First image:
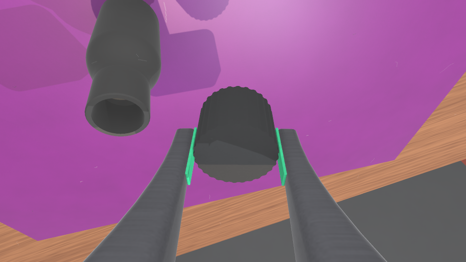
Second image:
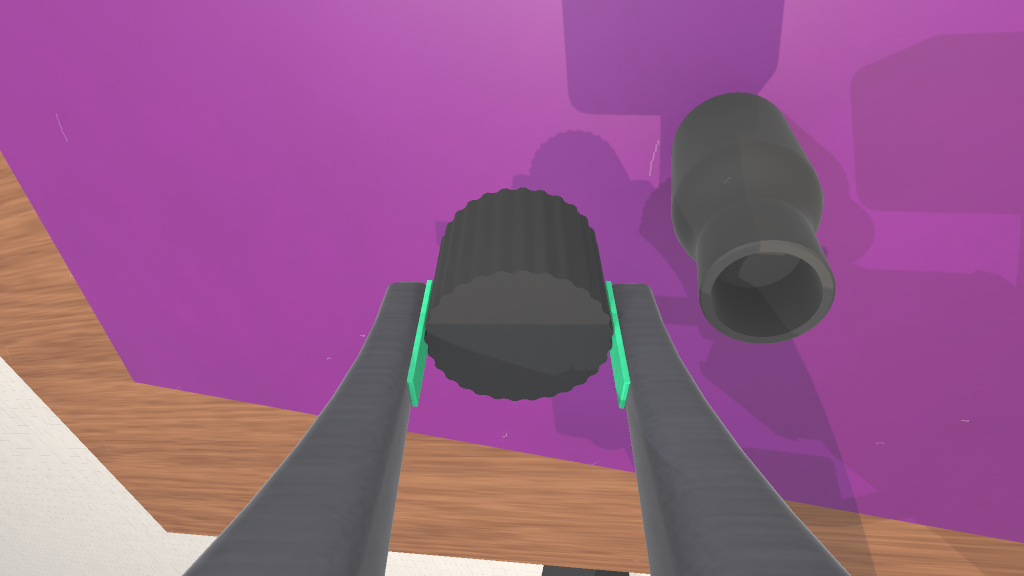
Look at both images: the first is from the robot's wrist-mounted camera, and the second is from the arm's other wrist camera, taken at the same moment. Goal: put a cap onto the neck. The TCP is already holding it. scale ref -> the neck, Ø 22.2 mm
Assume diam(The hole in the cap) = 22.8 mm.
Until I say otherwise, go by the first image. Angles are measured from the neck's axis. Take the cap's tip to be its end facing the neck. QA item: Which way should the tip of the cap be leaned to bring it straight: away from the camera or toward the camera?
The tip should be leaned 6° toward the camera.
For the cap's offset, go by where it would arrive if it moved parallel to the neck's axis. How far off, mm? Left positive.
-44.1 mm
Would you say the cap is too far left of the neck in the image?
No
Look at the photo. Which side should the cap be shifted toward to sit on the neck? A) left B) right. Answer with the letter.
A
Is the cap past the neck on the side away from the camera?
Yes
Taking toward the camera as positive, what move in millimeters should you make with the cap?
1.0 mm
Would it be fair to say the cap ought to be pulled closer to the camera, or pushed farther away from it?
pulled
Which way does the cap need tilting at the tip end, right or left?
Left
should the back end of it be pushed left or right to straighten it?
right
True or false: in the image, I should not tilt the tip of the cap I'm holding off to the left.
False
